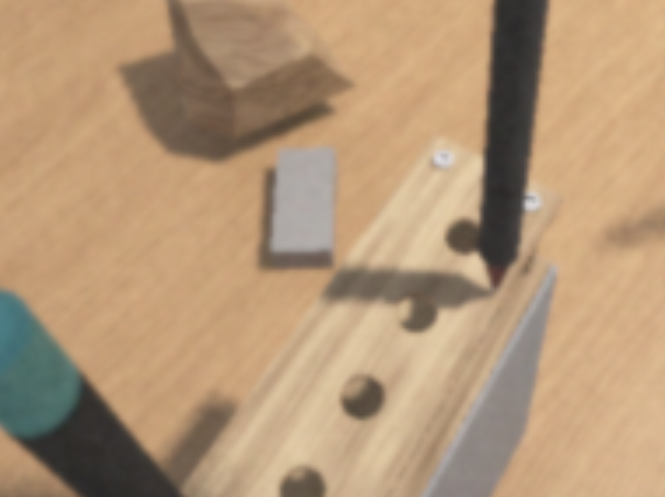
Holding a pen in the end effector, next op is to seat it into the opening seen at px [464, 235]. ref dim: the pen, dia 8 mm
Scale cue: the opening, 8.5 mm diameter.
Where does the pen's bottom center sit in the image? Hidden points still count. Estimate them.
[494, 293]

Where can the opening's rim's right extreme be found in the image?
[484, 237]

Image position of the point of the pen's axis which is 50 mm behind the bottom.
[509, 135]

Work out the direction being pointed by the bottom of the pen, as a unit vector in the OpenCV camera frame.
[0.04, 0.68, 0.73]

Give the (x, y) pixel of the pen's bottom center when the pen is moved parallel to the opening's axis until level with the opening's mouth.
[494, 293]

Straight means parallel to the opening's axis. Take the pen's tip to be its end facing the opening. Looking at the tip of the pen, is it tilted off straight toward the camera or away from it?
Toward

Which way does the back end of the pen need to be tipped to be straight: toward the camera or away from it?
The back end needs to be tipped toward the camera.

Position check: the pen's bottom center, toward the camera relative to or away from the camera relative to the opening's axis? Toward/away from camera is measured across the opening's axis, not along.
Toward

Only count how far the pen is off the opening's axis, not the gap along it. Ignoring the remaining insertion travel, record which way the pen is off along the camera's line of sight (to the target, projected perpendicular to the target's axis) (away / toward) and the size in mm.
Toward, 13 mm
